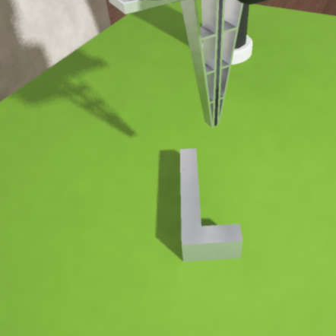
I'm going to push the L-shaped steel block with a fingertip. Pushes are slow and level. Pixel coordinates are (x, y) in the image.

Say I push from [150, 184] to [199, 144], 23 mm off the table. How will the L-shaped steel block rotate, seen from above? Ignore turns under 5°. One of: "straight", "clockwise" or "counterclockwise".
clockwise
